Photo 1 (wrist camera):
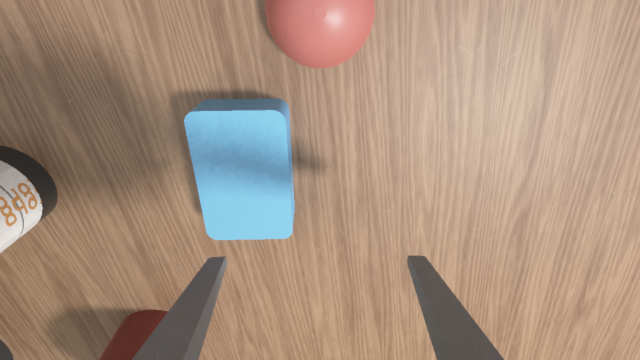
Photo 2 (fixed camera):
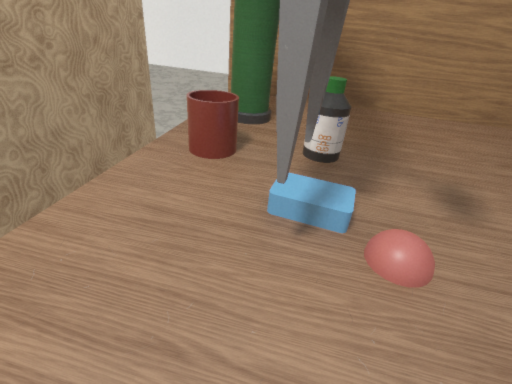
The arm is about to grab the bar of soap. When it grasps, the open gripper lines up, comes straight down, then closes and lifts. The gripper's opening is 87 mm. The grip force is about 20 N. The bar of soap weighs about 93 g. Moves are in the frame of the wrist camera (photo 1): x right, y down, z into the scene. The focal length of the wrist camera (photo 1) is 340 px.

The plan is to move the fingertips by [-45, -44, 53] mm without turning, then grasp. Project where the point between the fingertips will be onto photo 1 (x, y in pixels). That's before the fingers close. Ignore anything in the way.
[247, 170]

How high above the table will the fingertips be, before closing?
8 mm

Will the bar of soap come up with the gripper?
Yes
